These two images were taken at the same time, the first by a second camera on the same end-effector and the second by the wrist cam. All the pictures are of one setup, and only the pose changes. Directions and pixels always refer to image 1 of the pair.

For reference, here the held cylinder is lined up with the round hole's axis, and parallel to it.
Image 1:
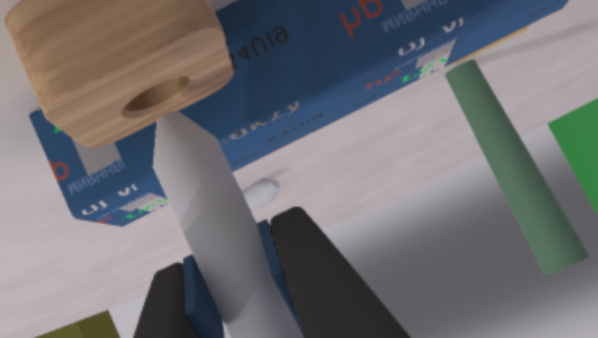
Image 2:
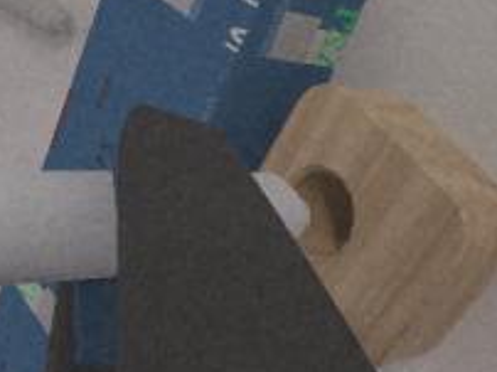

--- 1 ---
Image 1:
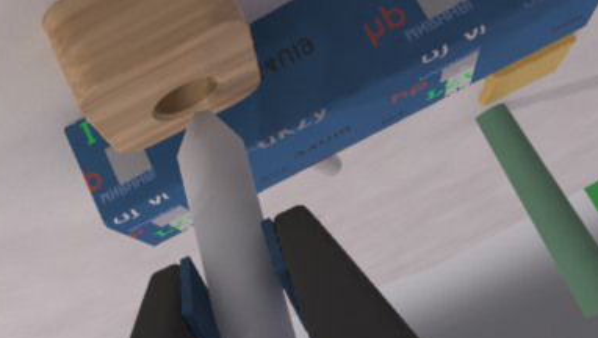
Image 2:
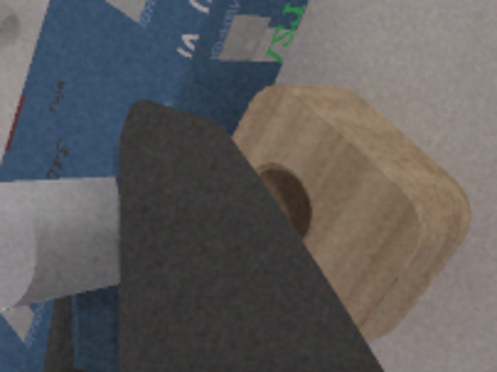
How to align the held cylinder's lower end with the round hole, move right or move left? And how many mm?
left, 1.0 mm
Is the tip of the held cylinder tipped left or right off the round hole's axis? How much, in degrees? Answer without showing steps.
right, 10°
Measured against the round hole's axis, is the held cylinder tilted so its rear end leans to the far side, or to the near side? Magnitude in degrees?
near side, 9°

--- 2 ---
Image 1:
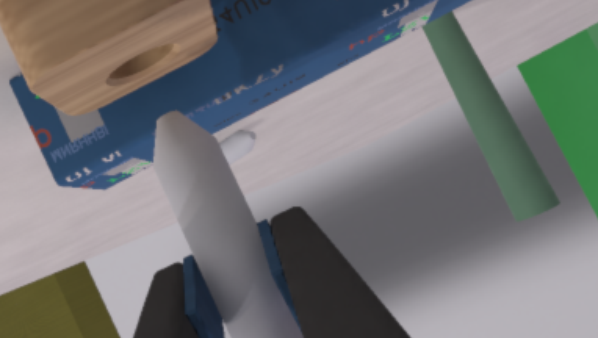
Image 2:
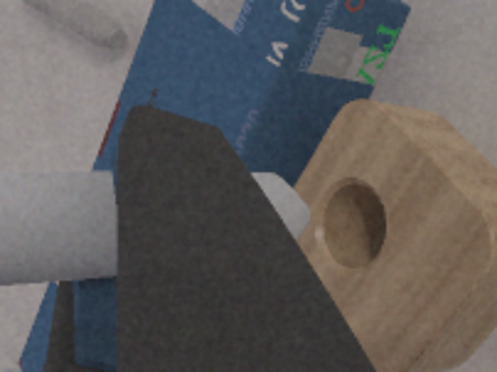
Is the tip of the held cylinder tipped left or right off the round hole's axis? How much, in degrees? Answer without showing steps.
right, 1°
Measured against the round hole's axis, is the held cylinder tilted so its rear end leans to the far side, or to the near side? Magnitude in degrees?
near side, 5°
